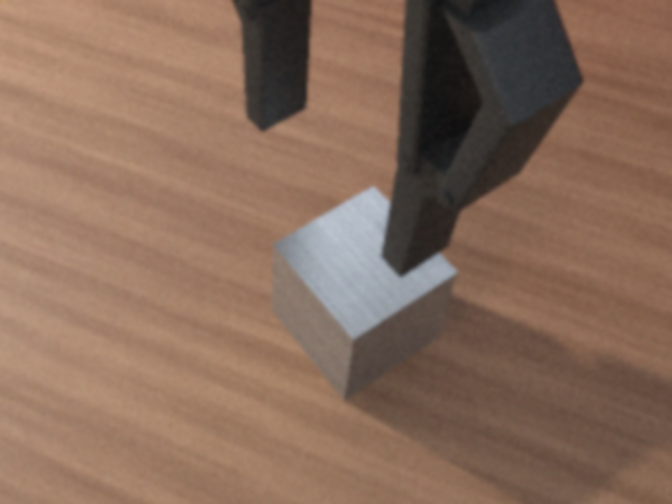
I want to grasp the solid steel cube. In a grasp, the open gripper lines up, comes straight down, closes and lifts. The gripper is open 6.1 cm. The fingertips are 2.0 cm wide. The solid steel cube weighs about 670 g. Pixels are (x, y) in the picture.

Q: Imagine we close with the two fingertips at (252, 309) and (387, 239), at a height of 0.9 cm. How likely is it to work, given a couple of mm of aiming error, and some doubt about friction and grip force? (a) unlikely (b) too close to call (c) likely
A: c
